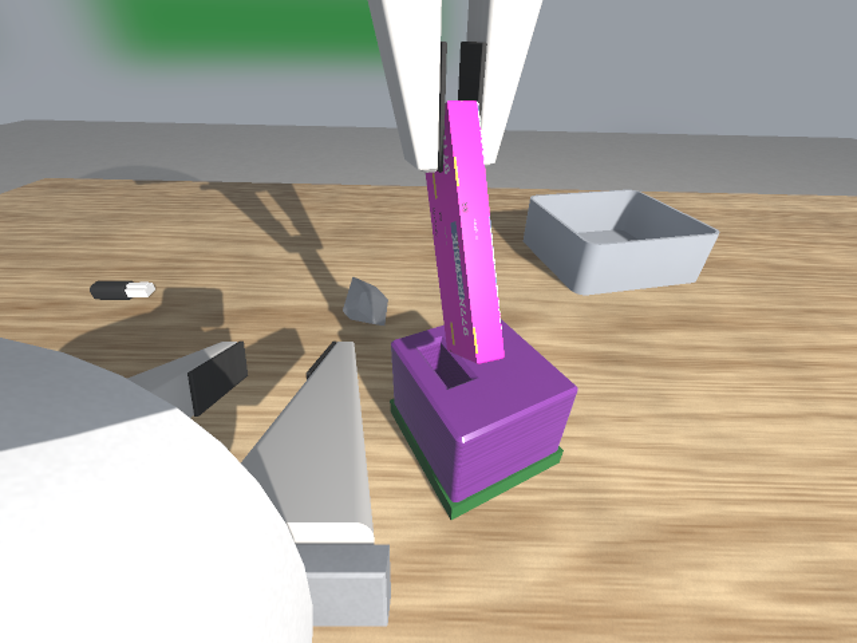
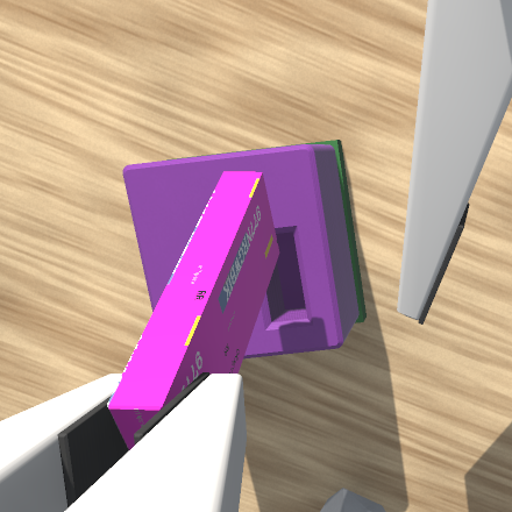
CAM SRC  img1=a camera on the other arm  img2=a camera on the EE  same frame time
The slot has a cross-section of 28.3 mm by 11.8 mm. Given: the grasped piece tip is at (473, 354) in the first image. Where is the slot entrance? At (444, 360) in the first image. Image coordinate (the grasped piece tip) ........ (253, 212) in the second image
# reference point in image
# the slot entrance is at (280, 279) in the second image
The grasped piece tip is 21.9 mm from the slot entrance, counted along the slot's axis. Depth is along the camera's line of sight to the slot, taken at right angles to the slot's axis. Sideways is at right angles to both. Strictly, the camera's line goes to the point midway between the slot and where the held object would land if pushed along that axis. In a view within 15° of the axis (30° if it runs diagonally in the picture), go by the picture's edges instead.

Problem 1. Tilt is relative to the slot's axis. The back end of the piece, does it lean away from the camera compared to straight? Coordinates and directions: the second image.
Yes
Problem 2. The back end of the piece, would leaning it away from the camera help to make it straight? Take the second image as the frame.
No
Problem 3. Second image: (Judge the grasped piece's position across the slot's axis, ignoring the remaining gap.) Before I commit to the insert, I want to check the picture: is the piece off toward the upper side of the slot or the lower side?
It's off toward the upper side in the picture.
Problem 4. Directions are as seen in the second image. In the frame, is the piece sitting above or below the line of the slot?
Above
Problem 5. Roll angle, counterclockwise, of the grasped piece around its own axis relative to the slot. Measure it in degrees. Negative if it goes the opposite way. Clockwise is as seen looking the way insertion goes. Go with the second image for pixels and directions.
-6
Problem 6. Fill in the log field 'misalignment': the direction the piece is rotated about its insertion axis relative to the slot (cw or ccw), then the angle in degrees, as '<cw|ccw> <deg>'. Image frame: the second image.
cw 6
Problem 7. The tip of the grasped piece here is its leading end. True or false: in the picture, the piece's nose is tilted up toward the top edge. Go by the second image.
True
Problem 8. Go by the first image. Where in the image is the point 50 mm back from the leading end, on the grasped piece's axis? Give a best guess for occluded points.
(458, 218)
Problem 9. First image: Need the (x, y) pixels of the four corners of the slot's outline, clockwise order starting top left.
(418, 346), (440, 339), (472, 376), (448, 385)
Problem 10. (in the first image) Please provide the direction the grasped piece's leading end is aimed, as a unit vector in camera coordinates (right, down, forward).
[0.13, 0.98, 0.14]
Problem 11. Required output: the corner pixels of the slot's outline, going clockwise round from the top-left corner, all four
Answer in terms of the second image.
(254, 236), (291, 232), (306, 320), (270, 324)
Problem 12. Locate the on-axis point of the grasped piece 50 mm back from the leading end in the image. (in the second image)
(202, 334)
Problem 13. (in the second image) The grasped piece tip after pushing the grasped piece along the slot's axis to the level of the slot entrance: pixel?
(271, 206)
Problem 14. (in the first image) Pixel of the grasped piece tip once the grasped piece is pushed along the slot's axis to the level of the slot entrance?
(469, 395)
